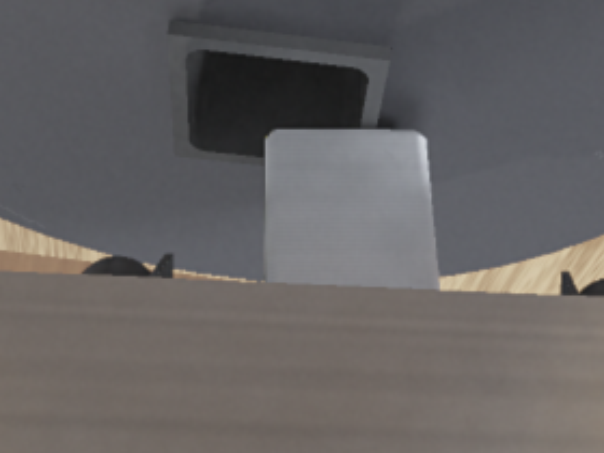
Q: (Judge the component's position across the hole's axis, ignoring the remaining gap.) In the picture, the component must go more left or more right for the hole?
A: More left
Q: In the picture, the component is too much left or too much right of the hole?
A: Too much right
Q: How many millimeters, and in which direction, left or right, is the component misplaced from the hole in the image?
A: 6.2 mm, right
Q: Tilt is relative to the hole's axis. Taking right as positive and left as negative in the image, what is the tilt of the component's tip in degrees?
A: -6°
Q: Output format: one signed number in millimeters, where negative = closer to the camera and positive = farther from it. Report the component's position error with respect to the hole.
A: 6.6
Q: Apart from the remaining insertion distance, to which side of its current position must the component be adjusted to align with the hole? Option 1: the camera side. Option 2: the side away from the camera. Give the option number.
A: 1
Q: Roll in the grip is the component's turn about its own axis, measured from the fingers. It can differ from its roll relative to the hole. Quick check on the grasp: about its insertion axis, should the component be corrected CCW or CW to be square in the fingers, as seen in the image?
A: CCW
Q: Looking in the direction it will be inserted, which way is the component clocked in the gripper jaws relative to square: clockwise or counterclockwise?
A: Clockwise
